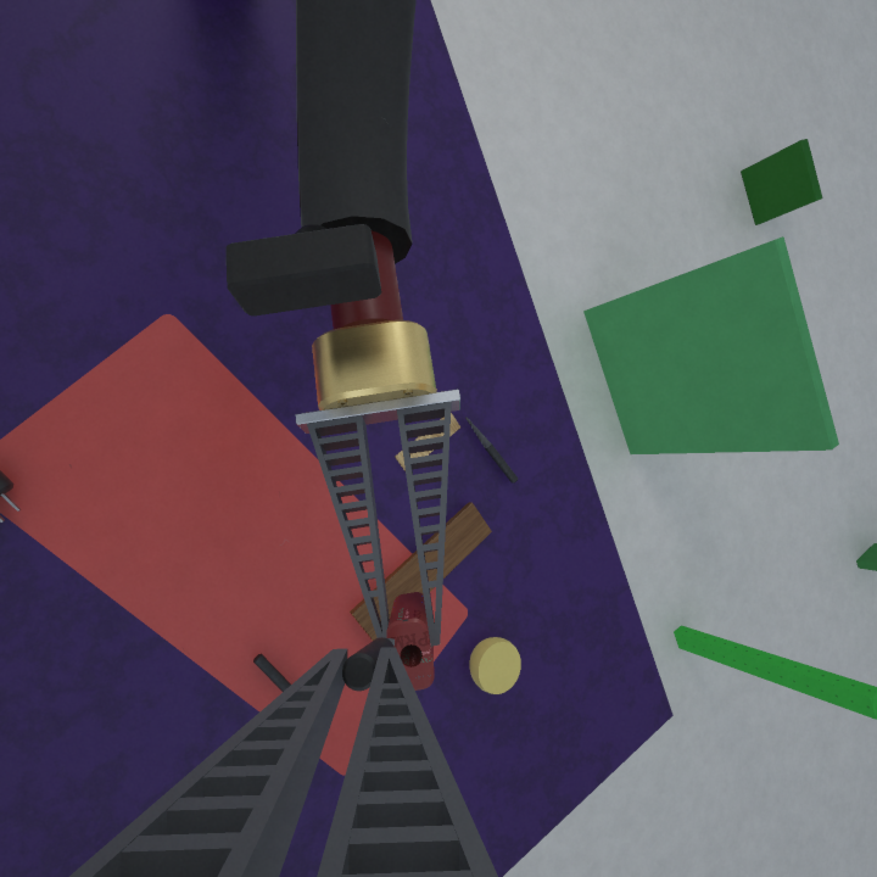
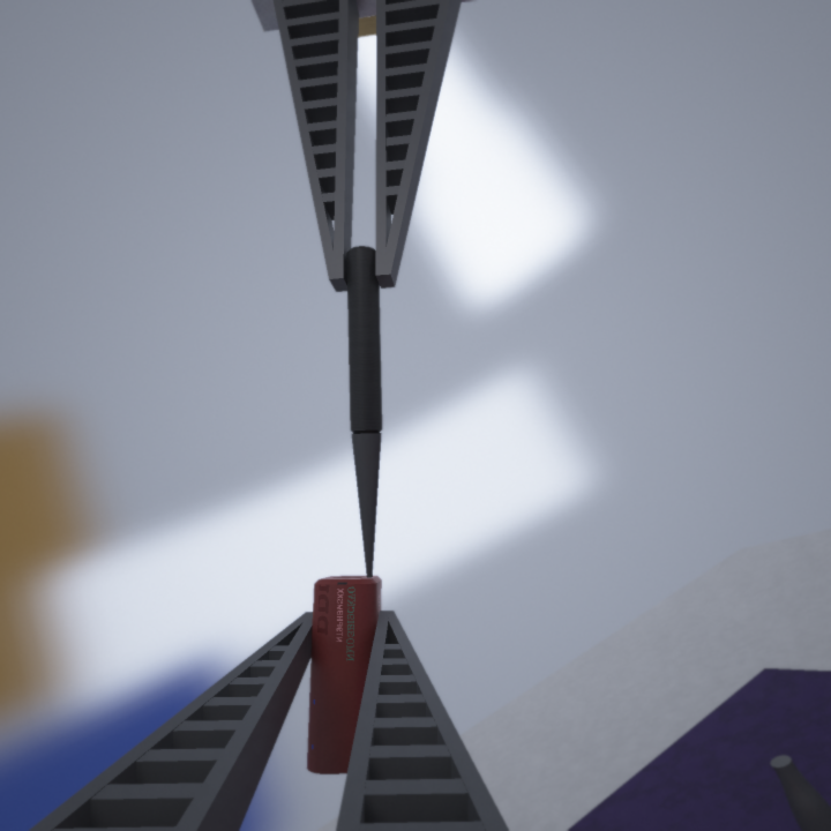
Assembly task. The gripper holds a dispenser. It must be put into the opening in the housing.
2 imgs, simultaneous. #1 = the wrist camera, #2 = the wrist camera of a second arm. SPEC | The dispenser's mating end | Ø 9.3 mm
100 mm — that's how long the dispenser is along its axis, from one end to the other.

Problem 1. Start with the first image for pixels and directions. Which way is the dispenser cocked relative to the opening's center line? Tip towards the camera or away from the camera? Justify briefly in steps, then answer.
Tip at x=392, y=640
50 mm back along its center line: x=379, y=652
If it were straight, that would be at x=383, y=688
The difference has a component of 33.3 px towards the camera
At about 2.77 px/mm, that's 33.3 / 2.77 = 12.0 mm
Its rear end leans asin(12.0 / 50) = 14° that way, so its tip points away from the camera
Answer: away
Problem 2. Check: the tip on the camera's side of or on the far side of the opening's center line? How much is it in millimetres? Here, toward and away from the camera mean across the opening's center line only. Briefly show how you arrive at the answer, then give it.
The first image: tip at x=392, y=640, opening at x=411, y=655
The second image: tip at x=369, y=576, opening at x=348, y=577
Let g be the gap along the axis, d the offset away from the first image's camera, and s the offset to the right in the first image
s ≈ -9.5 mm
In the first image it looks -5.8 mm out along the axis: 0.35 g + 0.94 d + 0.05 s = -5.8
In the second image it looks 0.0 mm out along the axis: 1.0 g + 0.03 d + 0.02 s = 0.0
Solving: g = 0.4 mm, d = -5.8 mm
Answer: 5.8 mm to the camera's side
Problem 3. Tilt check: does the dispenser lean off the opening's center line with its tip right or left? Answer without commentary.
right
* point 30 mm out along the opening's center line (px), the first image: x=408, y=684
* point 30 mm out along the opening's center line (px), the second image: x=350, y=483
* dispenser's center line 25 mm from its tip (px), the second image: x=367, y=494
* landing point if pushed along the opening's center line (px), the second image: x=369, y=578
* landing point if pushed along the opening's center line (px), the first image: x=392, y=640
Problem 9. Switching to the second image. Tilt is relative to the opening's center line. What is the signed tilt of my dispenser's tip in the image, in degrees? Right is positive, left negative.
2°
